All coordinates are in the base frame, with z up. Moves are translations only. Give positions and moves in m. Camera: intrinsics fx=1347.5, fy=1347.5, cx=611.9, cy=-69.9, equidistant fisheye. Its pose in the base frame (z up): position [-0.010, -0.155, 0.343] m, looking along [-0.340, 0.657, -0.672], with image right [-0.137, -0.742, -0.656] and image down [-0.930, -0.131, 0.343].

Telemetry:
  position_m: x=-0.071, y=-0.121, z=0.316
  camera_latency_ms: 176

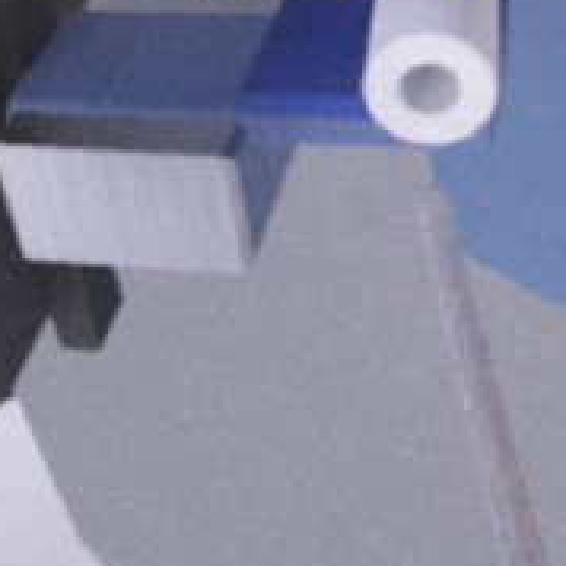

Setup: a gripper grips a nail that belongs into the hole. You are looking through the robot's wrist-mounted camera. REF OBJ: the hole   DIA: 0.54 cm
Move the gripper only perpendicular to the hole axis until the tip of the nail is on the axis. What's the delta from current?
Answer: x=0.001, y=0.000, z=0.000
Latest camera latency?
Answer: 176 ms
